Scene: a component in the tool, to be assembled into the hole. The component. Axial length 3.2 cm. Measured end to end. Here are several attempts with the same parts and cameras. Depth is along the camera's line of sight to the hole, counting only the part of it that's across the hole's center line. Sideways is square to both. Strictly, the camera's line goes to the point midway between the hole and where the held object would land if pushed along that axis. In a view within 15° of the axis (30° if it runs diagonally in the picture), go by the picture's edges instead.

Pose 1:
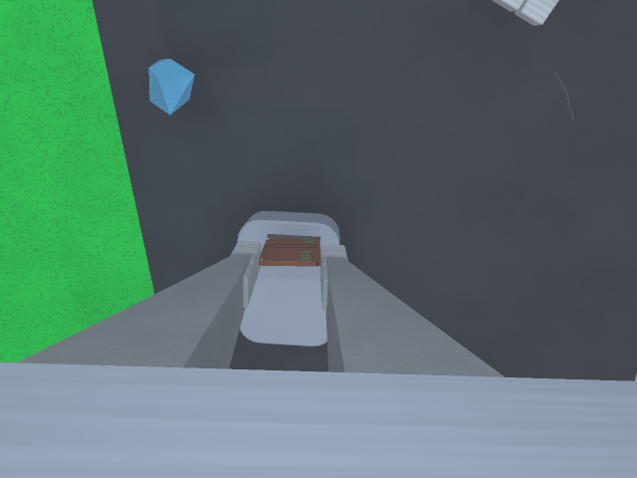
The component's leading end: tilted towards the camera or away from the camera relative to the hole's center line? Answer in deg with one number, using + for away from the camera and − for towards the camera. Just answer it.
1
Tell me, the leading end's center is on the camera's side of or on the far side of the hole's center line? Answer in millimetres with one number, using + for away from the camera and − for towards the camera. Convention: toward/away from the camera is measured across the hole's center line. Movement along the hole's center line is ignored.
0
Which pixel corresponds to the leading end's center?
[293, 239]
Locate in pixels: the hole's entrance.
[293, 238]
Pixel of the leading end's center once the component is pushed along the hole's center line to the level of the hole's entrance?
[293, 238]

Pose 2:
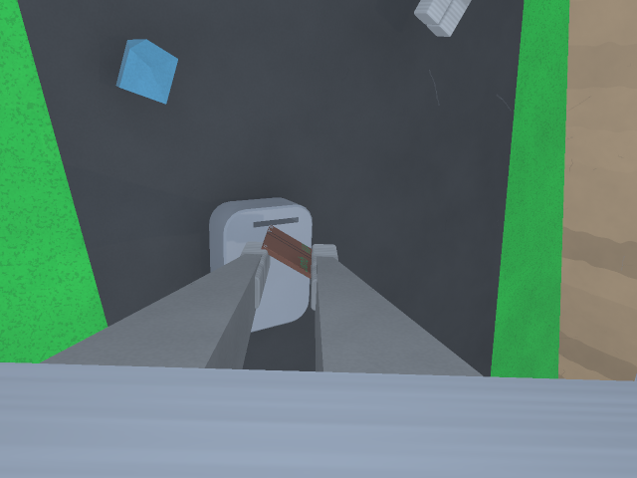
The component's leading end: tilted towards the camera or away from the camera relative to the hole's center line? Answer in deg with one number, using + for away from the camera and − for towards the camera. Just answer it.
29
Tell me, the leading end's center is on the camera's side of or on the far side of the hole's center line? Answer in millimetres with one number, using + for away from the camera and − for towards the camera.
2
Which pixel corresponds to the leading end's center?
[292, 239]
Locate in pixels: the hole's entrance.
[276, 222]
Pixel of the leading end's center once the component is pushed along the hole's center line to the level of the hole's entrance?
[276, 231]

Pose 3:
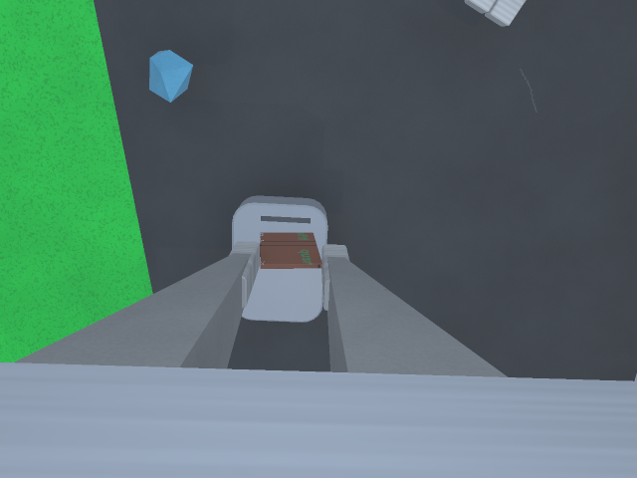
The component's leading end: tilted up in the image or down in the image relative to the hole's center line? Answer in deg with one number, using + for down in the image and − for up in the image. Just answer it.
-7
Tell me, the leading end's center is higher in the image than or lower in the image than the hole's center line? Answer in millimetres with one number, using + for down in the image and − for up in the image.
2
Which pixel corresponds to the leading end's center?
[286, 234]
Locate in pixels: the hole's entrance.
[285, 219]
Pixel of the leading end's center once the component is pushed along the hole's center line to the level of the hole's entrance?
[288, 223]

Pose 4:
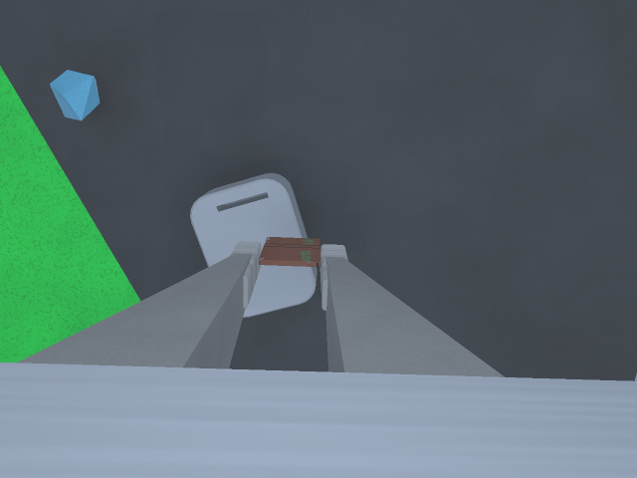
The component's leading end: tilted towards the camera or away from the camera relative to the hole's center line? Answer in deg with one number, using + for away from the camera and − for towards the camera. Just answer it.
1
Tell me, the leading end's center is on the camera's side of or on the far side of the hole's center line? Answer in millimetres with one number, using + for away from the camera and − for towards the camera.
2
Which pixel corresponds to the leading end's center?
[293, 239]
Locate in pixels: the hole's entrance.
[242, 201]
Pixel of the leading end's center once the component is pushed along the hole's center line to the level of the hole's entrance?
[294, 236]

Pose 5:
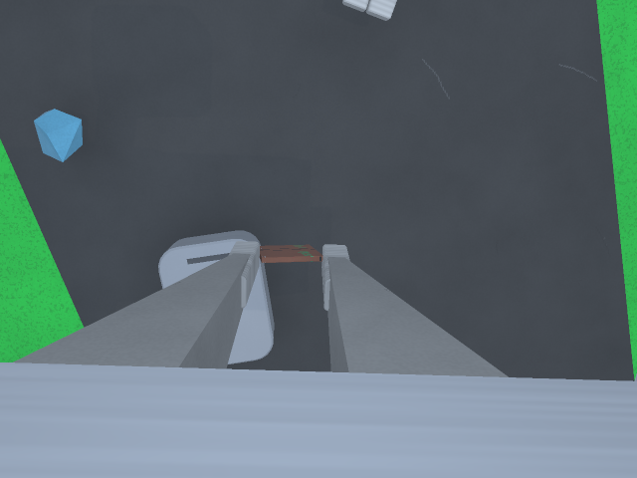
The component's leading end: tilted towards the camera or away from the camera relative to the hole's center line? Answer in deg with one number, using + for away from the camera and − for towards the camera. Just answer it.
8
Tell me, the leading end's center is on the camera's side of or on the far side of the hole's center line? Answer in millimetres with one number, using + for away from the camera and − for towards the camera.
-17
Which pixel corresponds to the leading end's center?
[283, 247]
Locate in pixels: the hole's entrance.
[213, 257]
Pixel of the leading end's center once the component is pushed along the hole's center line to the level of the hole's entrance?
[283, 243]

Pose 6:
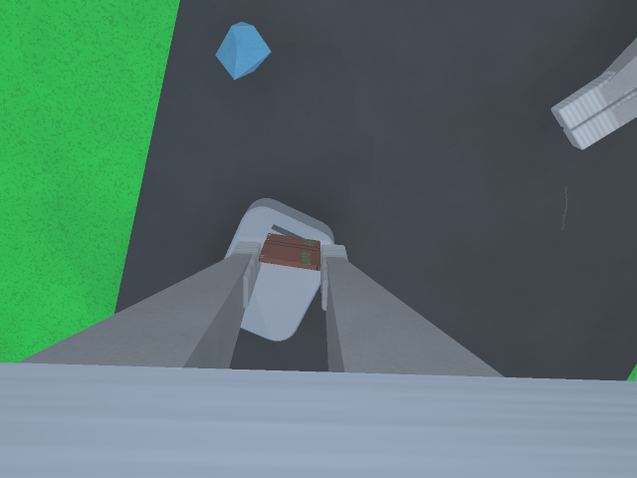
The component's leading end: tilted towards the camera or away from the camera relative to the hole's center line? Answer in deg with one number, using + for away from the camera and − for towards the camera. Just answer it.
0
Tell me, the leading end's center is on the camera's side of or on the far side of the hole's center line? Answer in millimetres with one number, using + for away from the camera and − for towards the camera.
-2
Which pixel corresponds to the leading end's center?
[293, 238]
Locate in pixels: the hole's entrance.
[296, 237]
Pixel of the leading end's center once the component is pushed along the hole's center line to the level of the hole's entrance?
[294, 233]
